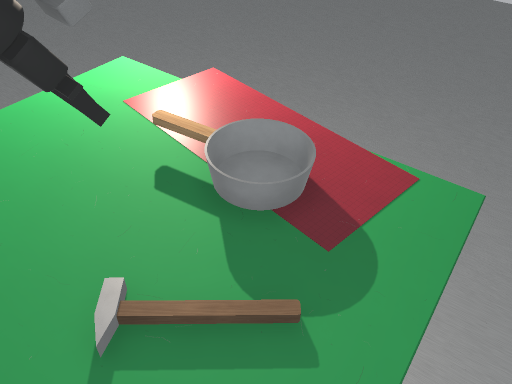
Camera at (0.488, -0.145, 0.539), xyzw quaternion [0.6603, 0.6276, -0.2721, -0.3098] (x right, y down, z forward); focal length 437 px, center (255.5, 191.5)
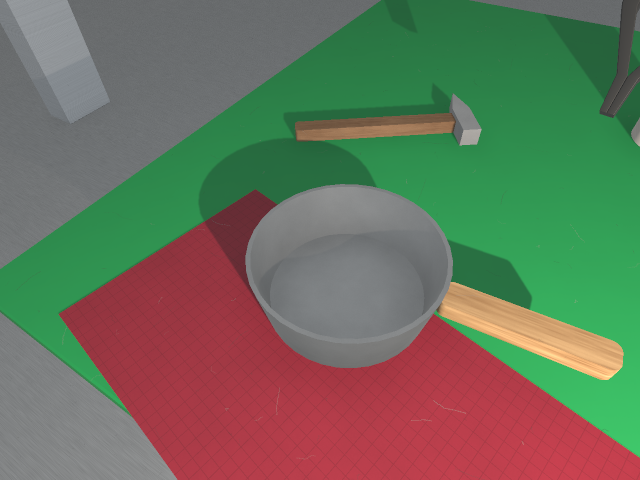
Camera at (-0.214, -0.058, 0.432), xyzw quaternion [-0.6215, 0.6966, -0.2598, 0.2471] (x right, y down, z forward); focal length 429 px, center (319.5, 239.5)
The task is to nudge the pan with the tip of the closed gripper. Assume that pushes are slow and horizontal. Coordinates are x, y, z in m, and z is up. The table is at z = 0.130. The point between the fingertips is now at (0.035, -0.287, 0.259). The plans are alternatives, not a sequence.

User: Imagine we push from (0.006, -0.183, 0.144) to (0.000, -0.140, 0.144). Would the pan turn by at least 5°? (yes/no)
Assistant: no

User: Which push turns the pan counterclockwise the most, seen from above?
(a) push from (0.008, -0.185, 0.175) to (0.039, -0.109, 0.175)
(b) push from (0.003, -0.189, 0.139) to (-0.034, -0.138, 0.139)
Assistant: (a)
